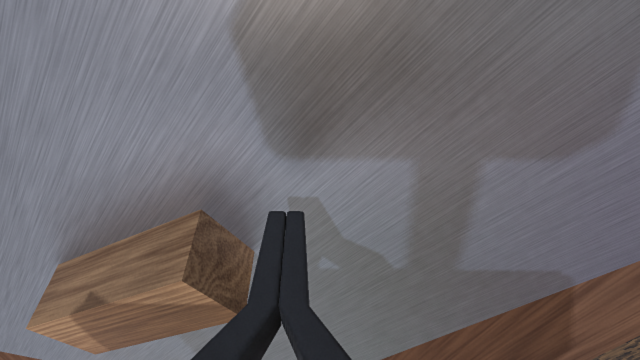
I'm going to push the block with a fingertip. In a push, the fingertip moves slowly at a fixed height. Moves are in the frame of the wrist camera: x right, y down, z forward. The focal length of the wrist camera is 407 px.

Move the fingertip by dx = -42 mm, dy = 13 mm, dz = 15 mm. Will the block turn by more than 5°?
Yes.

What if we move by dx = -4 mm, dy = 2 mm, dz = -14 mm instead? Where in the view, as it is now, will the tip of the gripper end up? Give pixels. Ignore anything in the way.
(263, 243)
